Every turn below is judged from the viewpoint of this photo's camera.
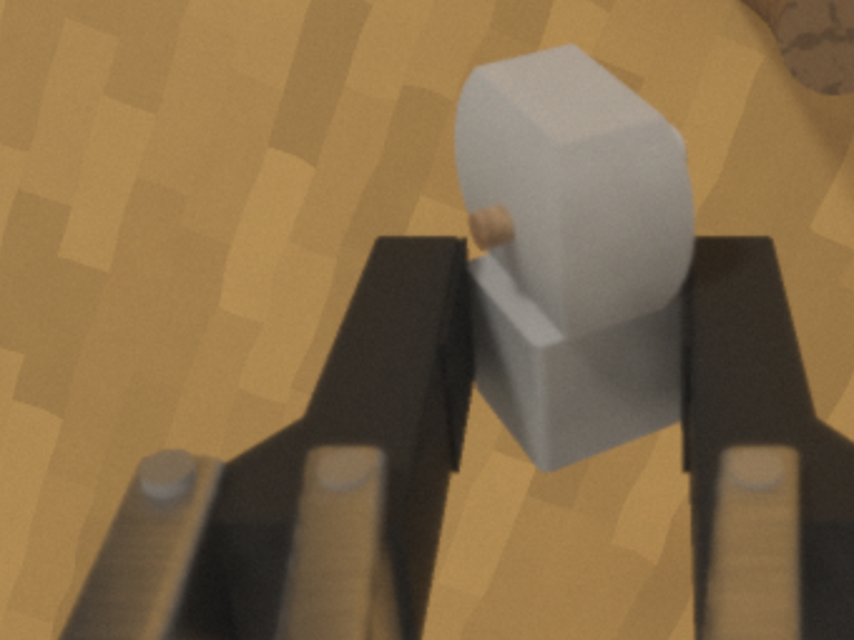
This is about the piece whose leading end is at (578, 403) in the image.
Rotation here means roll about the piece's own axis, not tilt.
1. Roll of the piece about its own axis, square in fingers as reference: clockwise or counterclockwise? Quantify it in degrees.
30° counterclockwise
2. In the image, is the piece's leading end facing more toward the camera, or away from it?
away
